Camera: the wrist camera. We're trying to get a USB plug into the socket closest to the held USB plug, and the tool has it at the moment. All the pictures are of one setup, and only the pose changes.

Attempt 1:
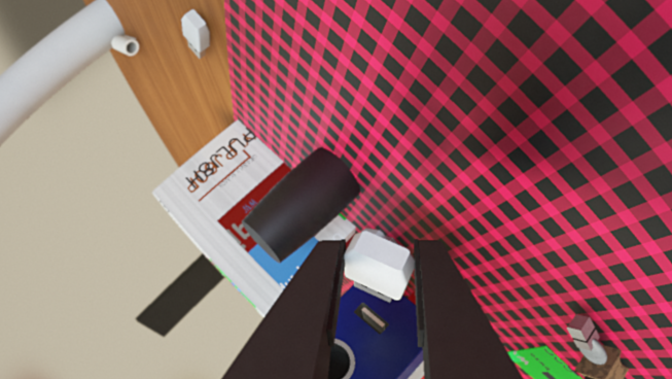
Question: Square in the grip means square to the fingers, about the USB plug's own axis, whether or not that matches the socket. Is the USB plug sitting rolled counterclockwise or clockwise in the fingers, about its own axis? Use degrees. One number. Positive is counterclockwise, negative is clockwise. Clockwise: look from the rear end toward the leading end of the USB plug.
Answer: -24
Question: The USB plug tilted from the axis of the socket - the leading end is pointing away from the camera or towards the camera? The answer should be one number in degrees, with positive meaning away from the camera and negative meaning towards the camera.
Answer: 6
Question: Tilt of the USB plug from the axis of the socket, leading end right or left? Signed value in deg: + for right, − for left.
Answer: -4
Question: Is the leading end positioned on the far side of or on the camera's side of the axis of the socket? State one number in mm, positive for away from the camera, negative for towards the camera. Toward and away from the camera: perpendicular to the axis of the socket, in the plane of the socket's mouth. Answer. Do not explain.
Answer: 2.3
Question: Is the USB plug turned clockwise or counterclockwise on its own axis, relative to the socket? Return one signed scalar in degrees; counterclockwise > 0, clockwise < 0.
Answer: 17

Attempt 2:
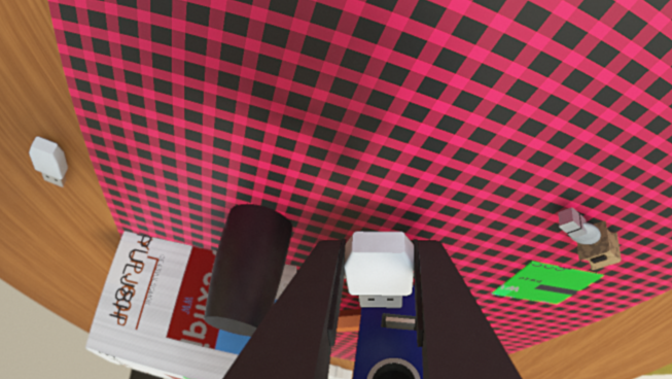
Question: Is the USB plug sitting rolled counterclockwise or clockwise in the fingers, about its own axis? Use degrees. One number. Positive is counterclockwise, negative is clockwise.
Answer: 0
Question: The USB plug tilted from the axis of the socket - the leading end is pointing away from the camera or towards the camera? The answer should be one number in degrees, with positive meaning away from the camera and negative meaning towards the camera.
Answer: -4
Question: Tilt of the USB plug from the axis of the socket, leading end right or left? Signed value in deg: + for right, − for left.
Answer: -1
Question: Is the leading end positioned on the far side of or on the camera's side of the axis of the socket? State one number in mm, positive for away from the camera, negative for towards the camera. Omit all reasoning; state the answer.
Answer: 0.8
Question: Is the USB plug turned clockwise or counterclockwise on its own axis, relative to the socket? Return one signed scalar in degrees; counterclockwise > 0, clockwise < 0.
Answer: 6

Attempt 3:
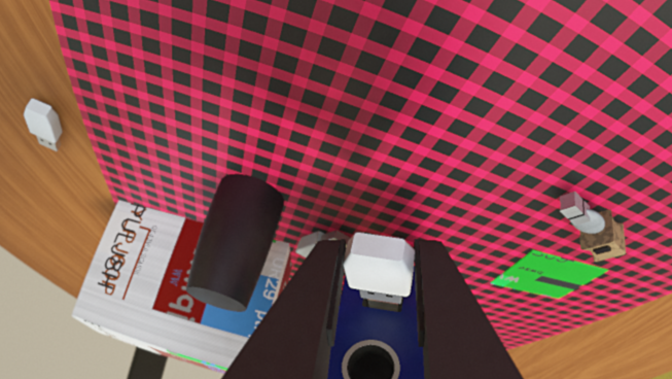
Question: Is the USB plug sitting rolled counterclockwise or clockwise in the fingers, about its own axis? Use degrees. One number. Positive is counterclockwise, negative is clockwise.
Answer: -9
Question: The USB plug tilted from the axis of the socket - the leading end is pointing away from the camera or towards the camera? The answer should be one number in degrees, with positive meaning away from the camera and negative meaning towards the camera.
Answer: 0
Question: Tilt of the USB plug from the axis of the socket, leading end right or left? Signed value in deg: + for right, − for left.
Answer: 0
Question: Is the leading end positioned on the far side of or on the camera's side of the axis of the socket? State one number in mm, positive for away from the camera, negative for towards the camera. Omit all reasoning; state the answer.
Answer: 0.0
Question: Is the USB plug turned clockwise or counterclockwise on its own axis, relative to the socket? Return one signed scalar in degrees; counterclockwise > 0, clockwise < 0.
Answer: 0

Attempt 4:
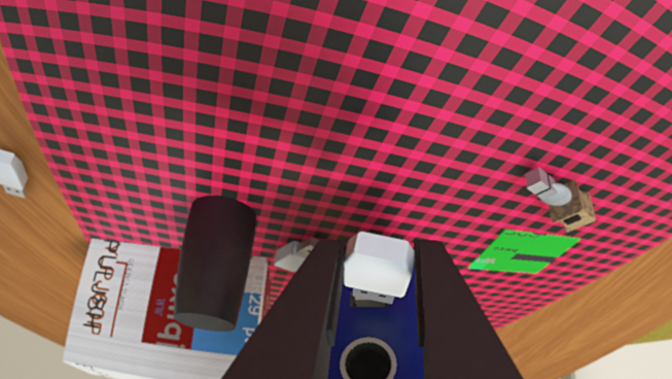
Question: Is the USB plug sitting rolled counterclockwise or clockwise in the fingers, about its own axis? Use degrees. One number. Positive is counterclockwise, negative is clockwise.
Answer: -10
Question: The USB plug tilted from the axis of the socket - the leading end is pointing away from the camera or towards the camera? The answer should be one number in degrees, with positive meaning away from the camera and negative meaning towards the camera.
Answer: 1
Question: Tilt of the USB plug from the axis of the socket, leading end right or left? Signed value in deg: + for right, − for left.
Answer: -6
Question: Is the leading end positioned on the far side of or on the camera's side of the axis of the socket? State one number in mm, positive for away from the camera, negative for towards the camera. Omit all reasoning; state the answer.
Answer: -1.9
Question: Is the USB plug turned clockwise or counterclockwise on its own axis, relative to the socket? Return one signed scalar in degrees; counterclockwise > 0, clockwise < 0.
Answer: -10

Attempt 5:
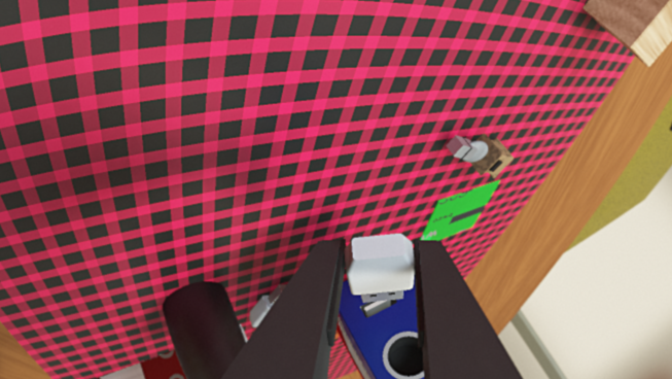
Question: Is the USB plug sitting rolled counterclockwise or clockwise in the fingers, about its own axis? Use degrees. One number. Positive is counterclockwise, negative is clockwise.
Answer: 6
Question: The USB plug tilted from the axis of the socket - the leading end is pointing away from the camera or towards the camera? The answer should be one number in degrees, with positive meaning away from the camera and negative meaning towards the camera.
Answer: 1
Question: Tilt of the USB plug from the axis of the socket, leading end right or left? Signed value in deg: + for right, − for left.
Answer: 0
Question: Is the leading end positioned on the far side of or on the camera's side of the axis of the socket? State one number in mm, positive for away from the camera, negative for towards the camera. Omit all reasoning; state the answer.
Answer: -4.9
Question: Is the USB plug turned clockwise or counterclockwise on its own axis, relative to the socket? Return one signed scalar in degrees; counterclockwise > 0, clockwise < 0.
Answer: -23

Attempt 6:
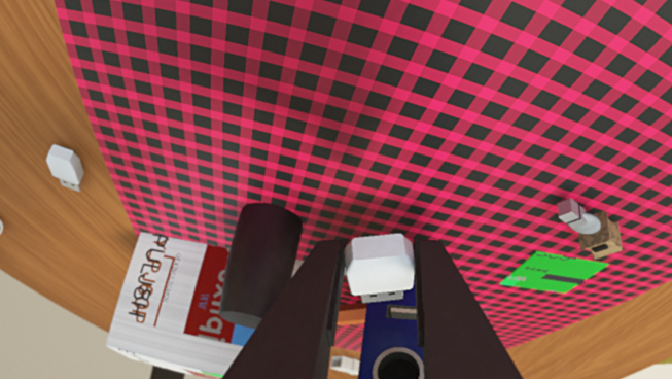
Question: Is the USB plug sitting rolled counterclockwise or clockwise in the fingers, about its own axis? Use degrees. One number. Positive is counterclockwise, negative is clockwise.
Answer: 7
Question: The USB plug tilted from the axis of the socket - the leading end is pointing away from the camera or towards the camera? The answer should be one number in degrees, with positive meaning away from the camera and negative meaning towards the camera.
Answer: 1
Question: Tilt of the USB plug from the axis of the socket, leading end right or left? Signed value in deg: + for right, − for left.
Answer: -2
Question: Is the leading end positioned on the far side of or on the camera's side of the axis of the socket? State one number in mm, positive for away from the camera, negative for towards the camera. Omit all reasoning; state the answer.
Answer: -0.8
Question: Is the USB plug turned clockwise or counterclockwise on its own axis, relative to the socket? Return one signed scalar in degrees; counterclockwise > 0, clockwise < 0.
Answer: 12

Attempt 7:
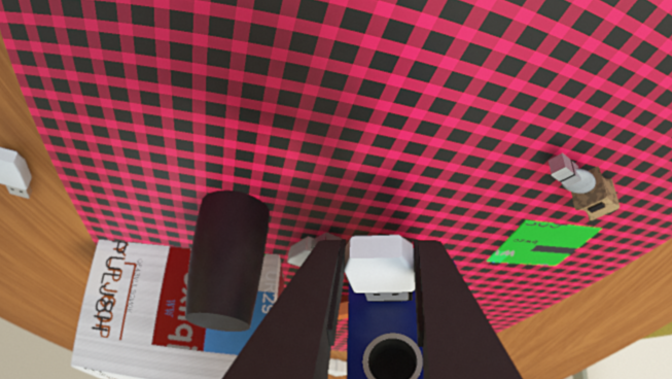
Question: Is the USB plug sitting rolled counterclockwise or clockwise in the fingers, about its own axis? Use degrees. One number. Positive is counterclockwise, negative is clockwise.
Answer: 0
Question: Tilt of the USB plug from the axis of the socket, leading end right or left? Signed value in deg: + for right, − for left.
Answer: 3
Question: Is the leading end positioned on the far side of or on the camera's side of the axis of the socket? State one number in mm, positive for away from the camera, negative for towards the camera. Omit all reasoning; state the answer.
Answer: -1.1
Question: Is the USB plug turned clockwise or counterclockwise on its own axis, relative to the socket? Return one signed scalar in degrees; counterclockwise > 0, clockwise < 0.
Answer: -1

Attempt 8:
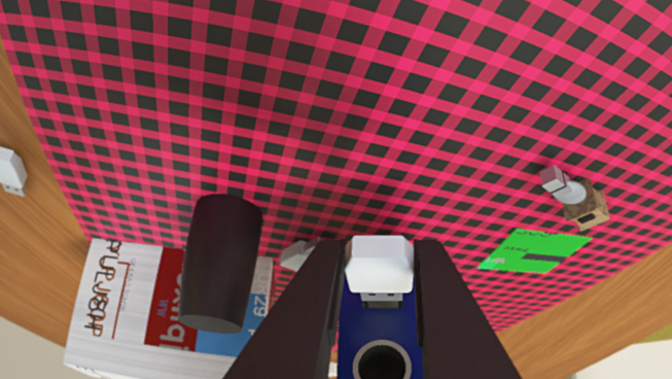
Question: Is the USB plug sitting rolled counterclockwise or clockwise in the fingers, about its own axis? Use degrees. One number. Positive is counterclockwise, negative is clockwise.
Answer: 0
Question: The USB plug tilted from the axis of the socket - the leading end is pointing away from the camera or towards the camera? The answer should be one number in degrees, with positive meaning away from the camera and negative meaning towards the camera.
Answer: 0
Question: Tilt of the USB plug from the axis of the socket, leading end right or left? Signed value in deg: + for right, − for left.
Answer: 0
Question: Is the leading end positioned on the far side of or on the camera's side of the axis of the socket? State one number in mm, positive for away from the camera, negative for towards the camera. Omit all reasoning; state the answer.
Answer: 0.0
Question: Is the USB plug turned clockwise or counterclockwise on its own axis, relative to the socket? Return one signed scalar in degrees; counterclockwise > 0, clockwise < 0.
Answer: 0
